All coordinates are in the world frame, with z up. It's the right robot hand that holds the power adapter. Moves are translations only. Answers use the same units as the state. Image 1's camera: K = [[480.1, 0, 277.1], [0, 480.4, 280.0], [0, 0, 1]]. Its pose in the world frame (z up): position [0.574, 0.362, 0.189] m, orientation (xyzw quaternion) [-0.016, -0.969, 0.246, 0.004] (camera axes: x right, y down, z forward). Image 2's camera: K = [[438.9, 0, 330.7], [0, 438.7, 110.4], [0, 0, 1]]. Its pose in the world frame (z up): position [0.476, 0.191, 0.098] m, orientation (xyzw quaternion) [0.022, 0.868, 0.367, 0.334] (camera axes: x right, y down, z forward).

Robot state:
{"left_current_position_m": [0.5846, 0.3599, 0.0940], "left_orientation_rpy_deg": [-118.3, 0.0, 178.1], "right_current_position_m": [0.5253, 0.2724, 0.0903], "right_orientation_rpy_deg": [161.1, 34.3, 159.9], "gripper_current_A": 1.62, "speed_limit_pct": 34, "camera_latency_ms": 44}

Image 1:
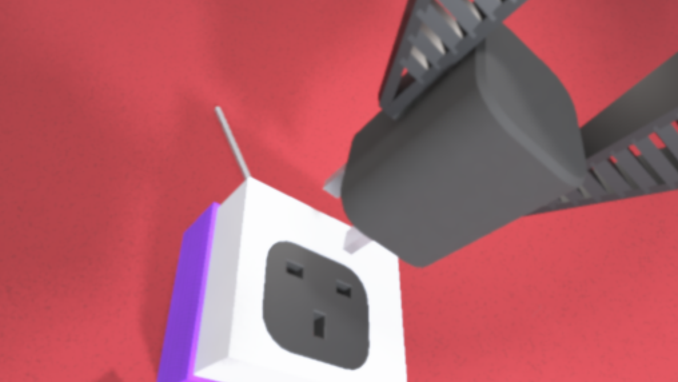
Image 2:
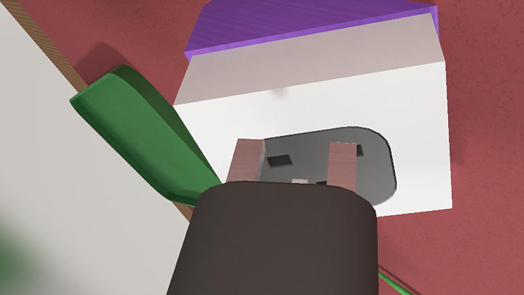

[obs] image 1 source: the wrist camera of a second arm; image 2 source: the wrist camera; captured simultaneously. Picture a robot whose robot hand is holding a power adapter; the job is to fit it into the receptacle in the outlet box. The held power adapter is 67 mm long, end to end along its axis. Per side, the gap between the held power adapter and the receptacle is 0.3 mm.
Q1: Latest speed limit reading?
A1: 34%

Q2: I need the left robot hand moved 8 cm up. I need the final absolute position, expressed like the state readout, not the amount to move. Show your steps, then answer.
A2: Now at [0.5846, 0.3599, 0.0940]
Move by [0.0000, 0.0000, 0.0800]
x: 0.5846 + 0.0000 = 0.5846
y: 0.3599 + 0.0000 = 0.3599
z: 0.0940 + 0.0800 = 0.1740
So: [0.5846, 0.3599, 0.1740]

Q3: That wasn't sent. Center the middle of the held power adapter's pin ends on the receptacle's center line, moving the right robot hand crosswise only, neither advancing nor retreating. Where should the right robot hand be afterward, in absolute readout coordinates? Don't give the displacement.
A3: [0.5275, 0.2956, 0.0904]
